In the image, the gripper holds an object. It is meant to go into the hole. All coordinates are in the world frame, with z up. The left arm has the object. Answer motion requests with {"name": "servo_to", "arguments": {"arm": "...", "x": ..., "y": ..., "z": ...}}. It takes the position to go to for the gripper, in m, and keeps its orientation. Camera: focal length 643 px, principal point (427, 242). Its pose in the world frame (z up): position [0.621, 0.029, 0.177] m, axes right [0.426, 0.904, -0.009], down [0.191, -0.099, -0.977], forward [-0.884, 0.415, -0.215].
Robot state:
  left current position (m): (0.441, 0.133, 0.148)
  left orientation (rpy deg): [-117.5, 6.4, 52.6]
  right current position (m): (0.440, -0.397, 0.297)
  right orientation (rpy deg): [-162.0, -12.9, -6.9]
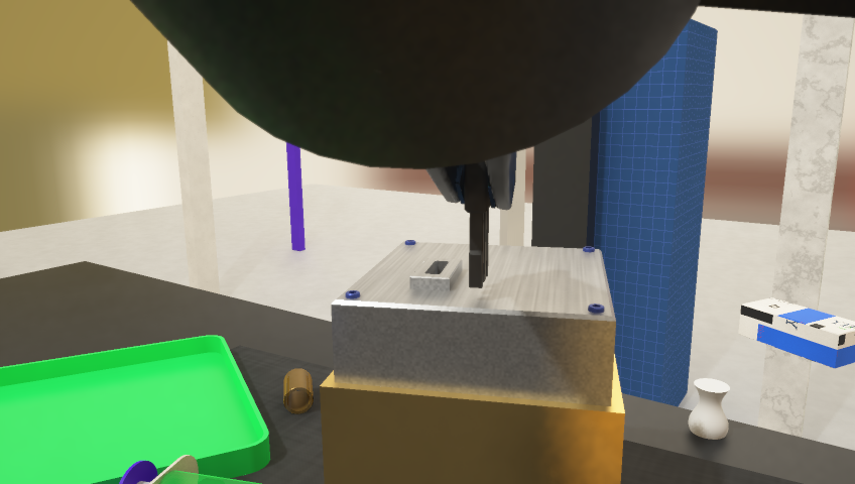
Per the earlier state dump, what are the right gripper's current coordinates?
(0.440, -0.397, 0.297)
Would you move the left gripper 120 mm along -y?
{"name": "servo_to", "arguments": {"arm": "left", "x": 0.441, "y": 0.013, "z": 0.148}}
